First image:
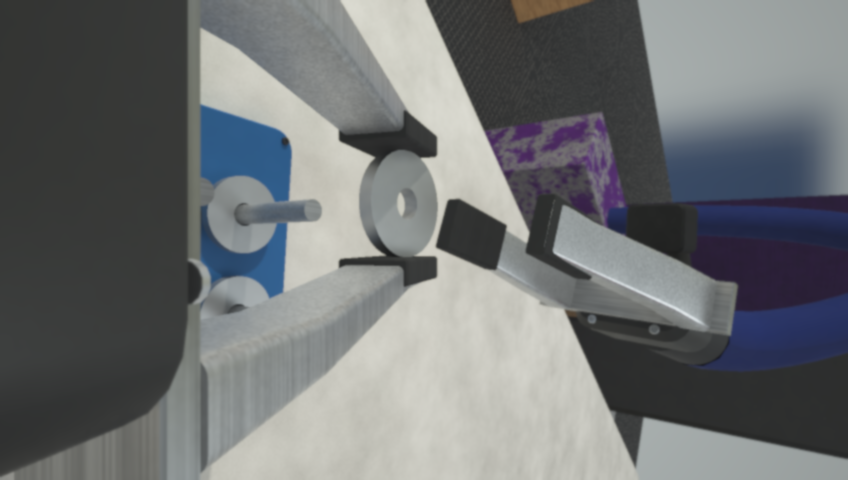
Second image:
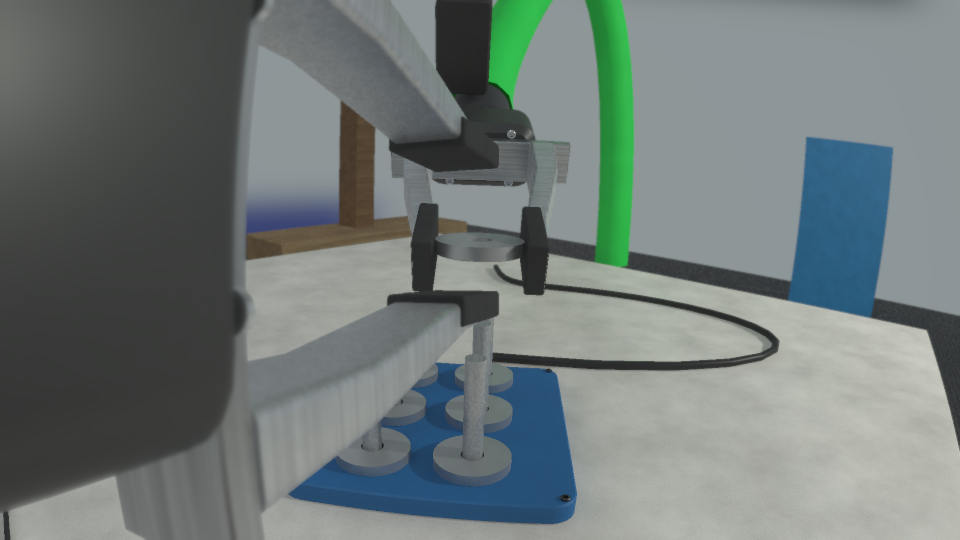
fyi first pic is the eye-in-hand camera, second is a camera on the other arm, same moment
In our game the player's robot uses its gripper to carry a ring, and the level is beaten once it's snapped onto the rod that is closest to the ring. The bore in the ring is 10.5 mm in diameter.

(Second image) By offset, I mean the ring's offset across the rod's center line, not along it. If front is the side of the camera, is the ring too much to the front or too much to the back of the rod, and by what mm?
Too much to the back, 2 mm.
